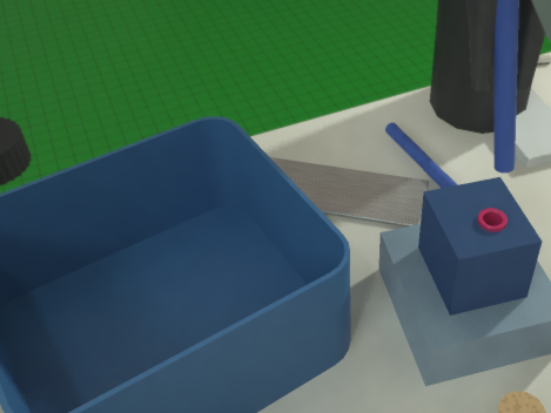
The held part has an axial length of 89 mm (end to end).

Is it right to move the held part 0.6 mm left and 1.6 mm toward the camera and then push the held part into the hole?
Not yet. That move goes the wrong way. Swing the held part's upper end 8° right, pivoting on its tip. Shift the held part 0.6 mm left and 1.6 mm away from the camera. Then guide it straight in.

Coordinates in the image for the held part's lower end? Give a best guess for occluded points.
(504, 166)

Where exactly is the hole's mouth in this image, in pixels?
(492, 217)

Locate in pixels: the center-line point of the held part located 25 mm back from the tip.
(504, 122)

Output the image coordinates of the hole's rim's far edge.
(494, 211)

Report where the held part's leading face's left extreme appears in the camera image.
(493, 165)

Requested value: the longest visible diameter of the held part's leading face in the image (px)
21 px

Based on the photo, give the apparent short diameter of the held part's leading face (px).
13 px

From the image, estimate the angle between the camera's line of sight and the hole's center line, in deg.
46°

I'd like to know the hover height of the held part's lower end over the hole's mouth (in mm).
35.3 mm

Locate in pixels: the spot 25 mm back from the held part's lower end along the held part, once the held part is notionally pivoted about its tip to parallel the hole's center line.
(512, 123)

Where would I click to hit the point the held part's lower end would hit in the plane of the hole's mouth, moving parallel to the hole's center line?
(493, 220)
